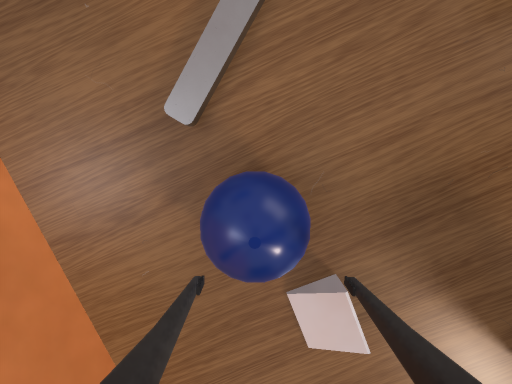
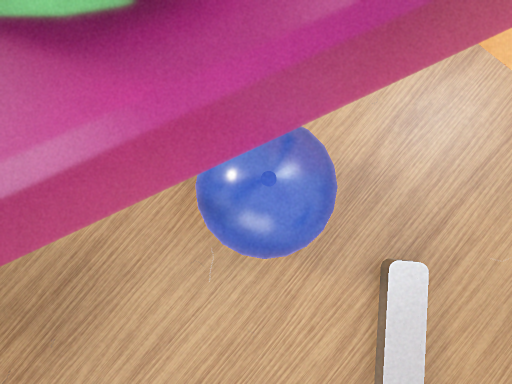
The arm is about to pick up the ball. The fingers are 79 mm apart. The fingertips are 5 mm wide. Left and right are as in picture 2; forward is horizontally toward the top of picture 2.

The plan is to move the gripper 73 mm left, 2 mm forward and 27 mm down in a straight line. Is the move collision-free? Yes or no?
Yes
